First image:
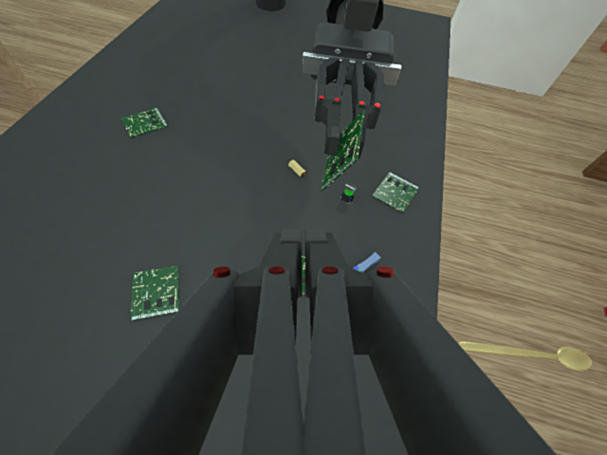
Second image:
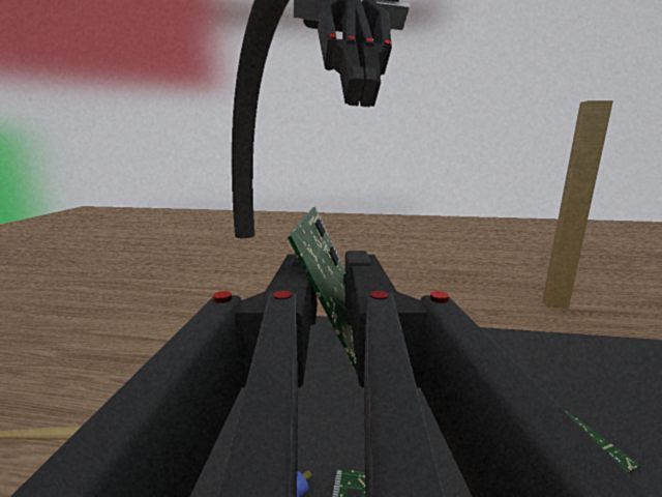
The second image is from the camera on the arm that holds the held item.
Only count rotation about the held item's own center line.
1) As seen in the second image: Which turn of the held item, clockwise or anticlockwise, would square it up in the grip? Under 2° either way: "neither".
Clockwise
